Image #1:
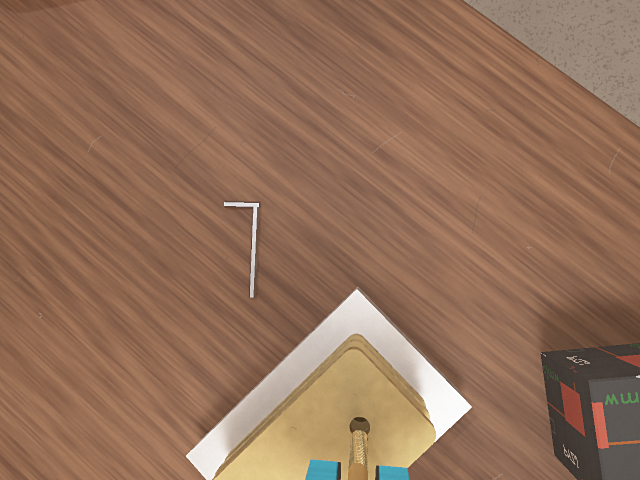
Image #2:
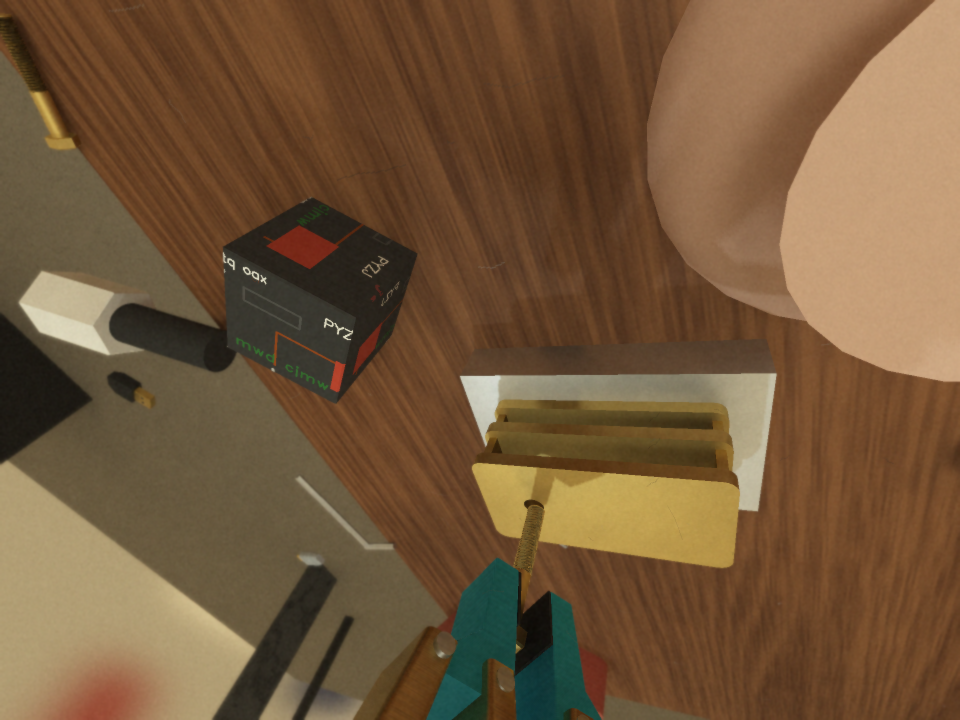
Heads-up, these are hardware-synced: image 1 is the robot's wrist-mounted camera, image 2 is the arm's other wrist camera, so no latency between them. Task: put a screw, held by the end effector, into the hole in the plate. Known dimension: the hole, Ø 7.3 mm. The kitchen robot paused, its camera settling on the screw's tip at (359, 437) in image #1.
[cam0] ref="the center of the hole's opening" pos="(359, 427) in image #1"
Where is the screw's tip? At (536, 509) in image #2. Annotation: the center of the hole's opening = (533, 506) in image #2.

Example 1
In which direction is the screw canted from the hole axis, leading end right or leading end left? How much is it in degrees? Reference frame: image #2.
1° left

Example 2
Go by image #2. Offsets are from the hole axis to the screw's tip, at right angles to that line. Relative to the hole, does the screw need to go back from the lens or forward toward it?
Back from the lens, 2 mm.

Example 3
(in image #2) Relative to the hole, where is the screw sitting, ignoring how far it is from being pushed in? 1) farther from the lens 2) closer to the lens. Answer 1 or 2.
2

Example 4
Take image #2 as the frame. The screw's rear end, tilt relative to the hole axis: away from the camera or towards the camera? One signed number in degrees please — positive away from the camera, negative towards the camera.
-2
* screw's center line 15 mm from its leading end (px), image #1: (358, 458)
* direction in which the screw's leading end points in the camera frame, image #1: [0.10, -0.01, 0.99]
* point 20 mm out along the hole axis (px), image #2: (520, 559)
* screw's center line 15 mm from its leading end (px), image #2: (527, 549)
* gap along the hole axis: 3 mm
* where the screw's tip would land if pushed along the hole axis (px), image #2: (538, 503)
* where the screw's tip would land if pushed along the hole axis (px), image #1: (359, 435)
